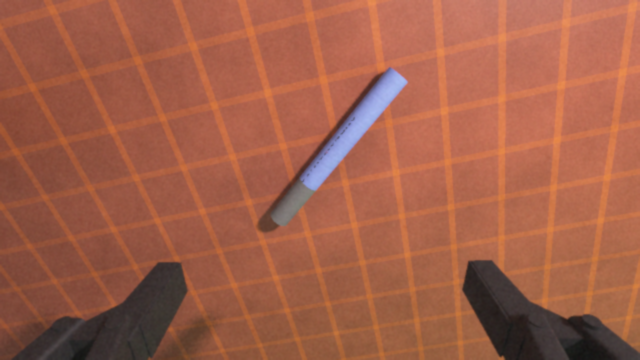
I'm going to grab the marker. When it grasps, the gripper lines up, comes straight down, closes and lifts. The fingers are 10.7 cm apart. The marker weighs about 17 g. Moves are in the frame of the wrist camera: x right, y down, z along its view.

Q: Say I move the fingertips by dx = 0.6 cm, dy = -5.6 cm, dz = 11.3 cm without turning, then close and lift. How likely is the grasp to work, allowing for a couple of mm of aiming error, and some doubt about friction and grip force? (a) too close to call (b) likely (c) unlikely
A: a
